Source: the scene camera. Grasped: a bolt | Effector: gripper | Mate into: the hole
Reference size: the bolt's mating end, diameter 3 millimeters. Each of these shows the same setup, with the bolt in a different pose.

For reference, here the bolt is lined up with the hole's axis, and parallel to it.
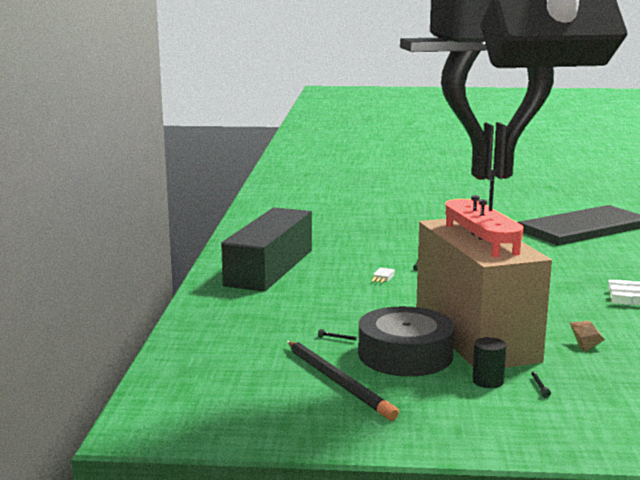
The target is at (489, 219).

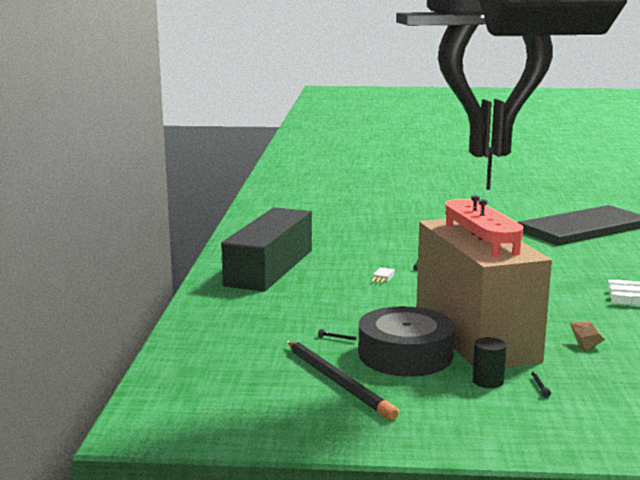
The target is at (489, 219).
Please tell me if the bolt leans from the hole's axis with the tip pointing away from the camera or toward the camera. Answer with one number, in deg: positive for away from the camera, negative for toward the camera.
0

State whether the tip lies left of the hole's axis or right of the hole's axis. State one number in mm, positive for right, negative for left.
-2.1

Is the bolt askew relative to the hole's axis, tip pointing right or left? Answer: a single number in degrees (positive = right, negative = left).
0
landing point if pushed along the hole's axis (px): (486, 221)
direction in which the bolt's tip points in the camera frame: [0.00, 0.95, 0.30]
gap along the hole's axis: 20.2 mm

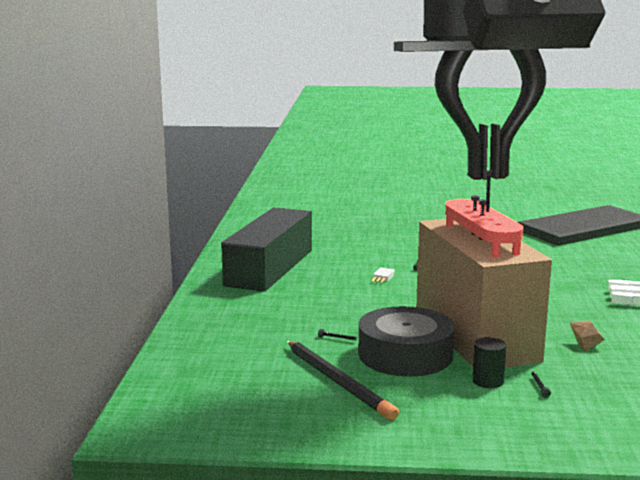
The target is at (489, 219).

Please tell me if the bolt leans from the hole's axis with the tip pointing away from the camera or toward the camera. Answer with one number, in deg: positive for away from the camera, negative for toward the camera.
-5

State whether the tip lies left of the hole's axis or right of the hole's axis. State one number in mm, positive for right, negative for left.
-1.6

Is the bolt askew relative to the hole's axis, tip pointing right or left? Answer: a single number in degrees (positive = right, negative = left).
2
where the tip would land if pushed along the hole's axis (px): (487, 218)
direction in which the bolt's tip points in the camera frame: [0.01, 0.97, 0.22]
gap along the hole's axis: 4.0 mm

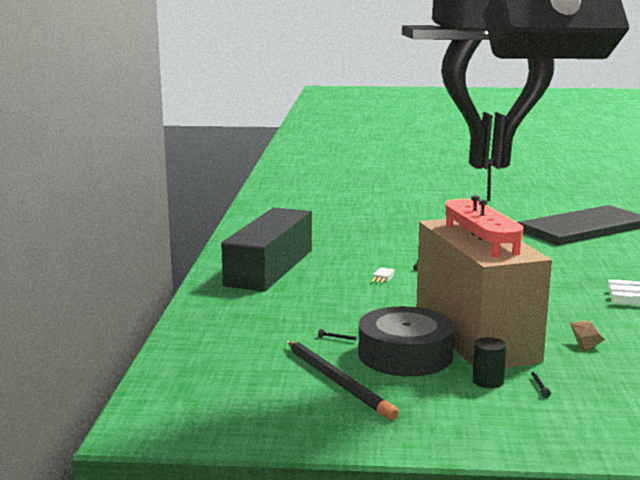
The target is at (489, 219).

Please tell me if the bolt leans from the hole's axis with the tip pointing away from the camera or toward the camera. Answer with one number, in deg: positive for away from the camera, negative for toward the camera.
-9

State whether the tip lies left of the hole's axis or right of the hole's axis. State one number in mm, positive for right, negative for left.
-1.5

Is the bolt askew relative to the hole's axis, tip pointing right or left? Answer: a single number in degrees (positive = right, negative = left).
2
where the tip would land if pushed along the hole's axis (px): (487, 219)
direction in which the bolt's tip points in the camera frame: [0.00, 0.99, 0.14]
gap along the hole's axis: 11.5 mm

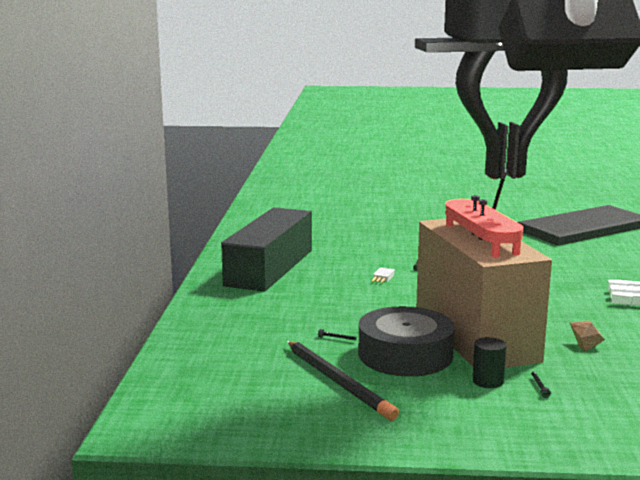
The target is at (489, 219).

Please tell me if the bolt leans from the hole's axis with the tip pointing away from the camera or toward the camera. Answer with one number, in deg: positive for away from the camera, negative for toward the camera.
-27

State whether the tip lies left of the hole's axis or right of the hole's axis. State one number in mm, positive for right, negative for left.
2.0

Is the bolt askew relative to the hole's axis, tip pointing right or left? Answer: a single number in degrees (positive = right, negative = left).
-13
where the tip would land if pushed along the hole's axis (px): (492, 222)
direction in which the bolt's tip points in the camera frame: [-0.31, 0.95, -0.11]
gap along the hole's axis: 8.2 mm

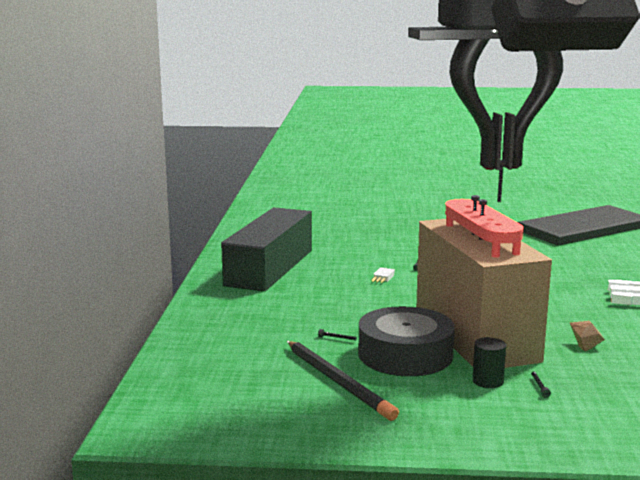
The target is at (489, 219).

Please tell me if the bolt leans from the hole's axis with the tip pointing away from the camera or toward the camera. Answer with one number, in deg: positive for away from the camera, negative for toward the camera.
0

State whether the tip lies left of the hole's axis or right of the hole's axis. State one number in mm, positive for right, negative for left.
5.0

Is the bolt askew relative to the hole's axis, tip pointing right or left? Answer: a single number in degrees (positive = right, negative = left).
0
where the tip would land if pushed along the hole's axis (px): (498, 220)
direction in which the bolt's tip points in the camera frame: [0.00, 0.95, 0.31]
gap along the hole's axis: 11.9 mm

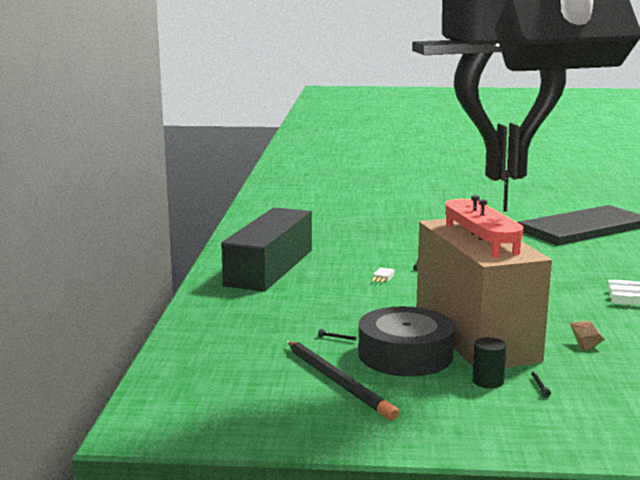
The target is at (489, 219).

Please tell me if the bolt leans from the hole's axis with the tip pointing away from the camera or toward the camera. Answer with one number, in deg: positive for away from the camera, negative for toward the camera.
2

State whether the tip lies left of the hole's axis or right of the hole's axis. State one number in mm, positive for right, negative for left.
9.0

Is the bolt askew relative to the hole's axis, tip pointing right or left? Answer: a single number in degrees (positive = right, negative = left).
1
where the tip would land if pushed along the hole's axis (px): (504, 218)
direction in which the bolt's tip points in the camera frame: [0.03, 0.94, 0.33]
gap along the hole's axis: 4.6 mm

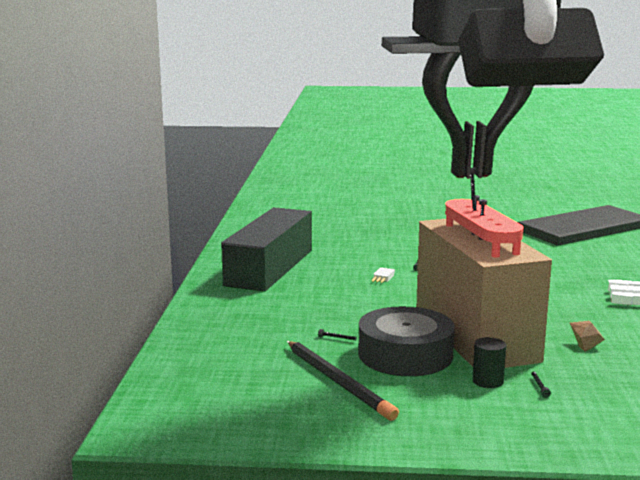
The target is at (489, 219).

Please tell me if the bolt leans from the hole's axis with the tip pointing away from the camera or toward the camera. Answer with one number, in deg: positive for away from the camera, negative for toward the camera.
2

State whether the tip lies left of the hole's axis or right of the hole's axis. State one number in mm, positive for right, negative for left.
-10.0

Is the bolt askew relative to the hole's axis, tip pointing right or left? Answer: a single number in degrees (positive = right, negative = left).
6
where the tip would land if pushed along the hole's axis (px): (473, 218)
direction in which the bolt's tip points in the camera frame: [0.11, 0.94, 0.31]
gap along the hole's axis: 6.0 mm
